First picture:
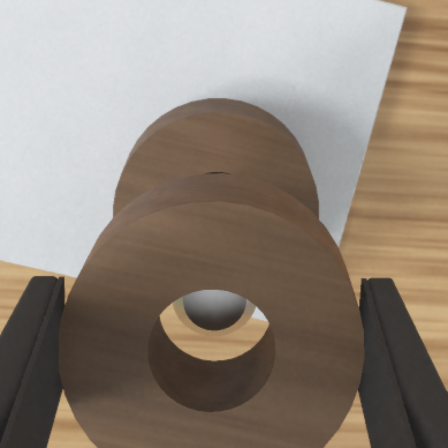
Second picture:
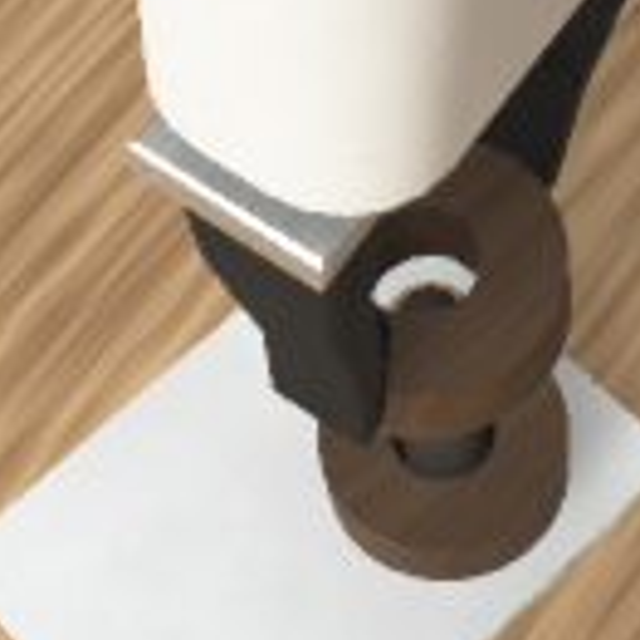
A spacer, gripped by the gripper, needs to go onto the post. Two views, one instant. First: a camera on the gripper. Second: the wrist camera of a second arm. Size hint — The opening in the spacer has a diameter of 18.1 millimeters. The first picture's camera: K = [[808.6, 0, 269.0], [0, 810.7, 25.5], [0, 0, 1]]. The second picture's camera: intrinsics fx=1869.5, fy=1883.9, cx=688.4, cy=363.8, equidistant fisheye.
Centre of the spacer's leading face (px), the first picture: (215, 306)
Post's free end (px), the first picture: (214, 300)
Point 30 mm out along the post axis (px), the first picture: (212, 411)
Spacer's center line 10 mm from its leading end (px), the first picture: (213, 336)
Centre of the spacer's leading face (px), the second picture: (428, 308)
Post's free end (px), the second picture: (428, 315)
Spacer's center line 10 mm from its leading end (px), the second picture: (422, 275)
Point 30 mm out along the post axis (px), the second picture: (416, 207)
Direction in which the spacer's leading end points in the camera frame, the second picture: [-0.03, 0.46, 0.89]
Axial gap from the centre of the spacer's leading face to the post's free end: 1.9 mm
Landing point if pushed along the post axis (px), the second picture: (429, 314)
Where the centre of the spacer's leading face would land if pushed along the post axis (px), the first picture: (215, 300)
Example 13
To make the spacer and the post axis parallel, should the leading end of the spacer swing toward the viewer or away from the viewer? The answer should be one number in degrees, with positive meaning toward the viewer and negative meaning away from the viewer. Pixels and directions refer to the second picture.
0
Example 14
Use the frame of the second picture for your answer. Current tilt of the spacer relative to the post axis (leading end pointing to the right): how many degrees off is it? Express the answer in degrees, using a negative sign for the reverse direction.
2
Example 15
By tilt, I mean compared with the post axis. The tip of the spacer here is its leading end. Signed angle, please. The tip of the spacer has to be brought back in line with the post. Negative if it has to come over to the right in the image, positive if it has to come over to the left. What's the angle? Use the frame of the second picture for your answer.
2°
